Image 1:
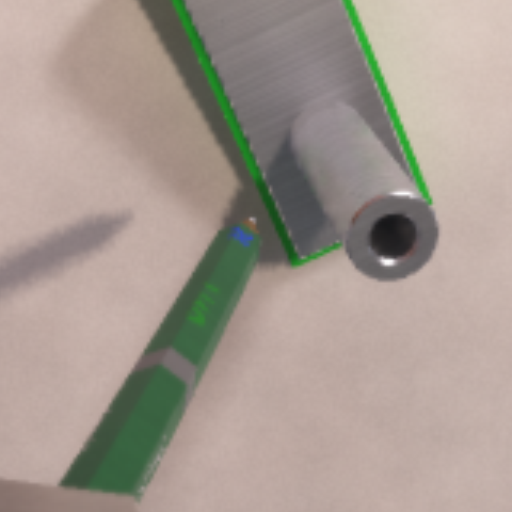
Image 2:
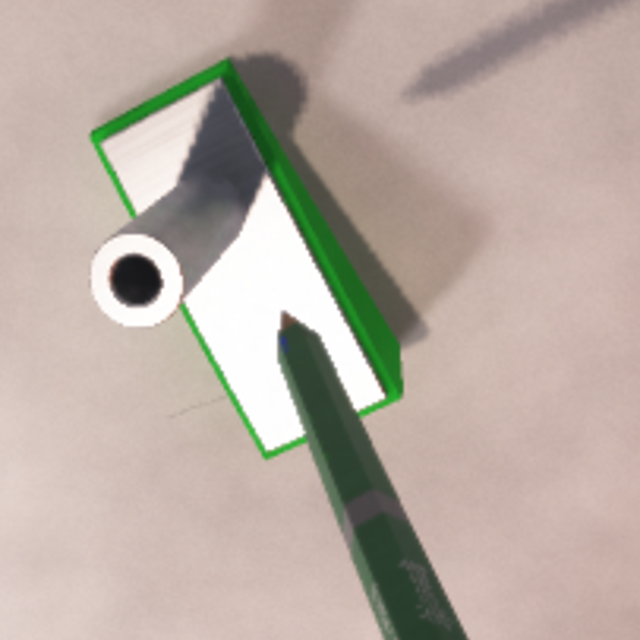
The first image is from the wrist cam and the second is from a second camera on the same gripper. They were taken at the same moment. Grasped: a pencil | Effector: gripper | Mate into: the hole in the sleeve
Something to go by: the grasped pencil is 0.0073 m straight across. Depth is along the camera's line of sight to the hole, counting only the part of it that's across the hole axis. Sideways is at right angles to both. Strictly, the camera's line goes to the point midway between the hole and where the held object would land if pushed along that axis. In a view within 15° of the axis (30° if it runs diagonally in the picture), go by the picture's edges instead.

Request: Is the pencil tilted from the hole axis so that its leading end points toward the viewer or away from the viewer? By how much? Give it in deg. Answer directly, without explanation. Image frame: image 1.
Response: 14° away

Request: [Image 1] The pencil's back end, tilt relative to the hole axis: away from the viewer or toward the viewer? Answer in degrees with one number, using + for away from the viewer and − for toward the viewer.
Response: -14

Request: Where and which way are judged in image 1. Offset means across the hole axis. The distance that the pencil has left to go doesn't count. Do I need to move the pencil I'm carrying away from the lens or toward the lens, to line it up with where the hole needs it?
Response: I need to move it away from the lens.

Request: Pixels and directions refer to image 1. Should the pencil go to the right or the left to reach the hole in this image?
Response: The right

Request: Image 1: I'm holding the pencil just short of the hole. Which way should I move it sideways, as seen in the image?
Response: Right.

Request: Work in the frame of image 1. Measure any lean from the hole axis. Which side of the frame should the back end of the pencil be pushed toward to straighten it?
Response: Right

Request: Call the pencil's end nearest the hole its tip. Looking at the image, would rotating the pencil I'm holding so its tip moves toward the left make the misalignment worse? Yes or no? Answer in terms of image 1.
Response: No
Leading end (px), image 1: (252, 220)
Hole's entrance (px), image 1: (393, 238)
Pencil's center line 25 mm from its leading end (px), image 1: (225, 269)
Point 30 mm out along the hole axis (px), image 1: (447, 319)
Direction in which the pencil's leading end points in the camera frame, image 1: [0.30, -0.16, 0.94]
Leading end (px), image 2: (283, 311)
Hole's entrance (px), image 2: (135, 281)
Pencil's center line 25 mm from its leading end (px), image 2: (310, 376)
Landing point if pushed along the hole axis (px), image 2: (285, 307)
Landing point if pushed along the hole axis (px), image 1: (250, 215)

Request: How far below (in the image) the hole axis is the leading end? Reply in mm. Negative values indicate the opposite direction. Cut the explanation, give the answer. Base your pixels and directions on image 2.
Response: 4.3
